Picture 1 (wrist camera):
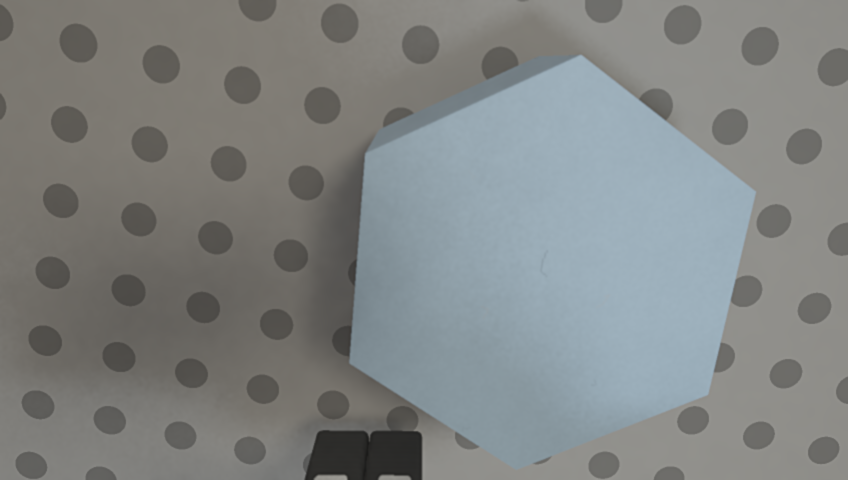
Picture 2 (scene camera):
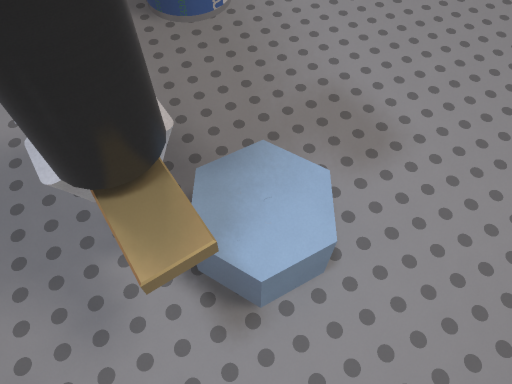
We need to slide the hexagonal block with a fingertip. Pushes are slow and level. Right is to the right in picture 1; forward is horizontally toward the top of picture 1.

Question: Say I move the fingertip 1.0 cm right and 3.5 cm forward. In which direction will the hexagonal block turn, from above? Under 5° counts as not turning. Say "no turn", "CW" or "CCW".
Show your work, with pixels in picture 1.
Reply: The push goes from (369, 449) to (417, 285).
In picture 1, it goes mostly up.
The center of mass is at (528, 249). Projected to the push's height, it's at (525, 244).
The push's line passes left of the center of mass.
Pushing up, left of the center of mass, turns it clockwise.
Answer: CW
